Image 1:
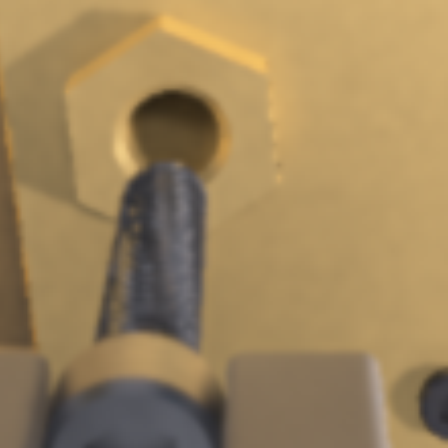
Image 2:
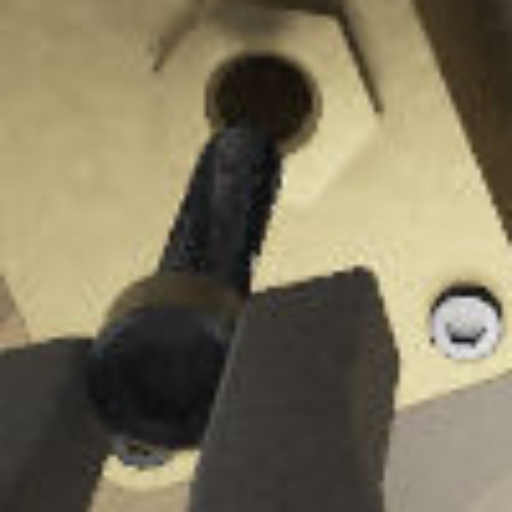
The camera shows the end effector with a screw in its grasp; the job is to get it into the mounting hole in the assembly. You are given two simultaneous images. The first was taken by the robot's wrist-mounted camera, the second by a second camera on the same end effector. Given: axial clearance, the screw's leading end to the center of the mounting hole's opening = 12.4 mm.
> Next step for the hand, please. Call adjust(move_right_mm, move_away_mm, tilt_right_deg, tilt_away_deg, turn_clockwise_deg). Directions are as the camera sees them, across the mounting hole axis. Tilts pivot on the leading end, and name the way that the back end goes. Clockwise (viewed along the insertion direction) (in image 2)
adjust(0.0, 0.0, 0, 0, 0)
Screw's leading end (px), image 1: (164, 202)
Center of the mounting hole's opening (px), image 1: (172, 139)
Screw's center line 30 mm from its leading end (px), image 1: (139, 411)
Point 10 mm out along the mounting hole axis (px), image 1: (166, 188)
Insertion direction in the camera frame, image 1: [-0.04, -0.24, 0.97]
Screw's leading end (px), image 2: (242, 164)
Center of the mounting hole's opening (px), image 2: (263, 104)
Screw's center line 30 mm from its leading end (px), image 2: (181, 341)
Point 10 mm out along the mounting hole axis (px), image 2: (246, 151)
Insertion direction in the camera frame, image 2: [0.02, -0.34, 0.94]
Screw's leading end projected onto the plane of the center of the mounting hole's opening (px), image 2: (263, 104)
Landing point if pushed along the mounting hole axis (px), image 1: (172, 139)
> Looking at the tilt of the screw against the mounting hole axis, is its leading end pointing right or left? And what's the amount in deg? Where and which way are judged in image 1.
0°
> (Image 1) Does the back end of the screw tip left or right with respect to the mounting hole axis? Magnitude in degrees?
0°
